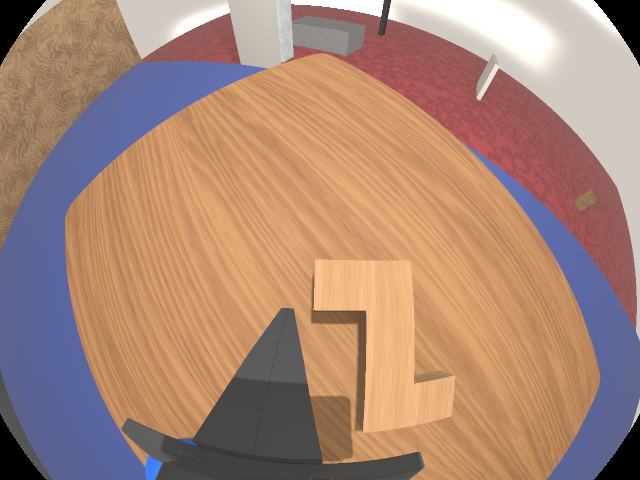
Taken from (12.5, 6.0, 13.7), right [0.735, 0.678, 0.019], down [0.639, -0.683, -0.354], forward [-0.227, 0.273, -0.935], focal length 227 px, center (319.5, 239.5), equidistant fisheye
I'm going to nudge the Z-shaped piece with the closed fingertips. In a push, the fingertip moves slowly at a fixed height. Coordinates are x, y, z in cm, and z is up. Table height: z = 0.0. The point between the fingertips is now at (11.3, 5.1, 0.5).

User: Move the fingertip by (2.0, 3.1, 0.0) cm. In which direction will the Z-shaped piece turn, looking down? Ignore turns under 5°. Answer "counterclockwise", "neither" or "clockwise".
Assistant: clockwise

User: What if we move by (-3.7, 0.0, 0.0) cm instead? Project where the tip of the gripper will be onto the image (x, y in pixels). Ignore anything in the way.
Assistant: (245, 274)
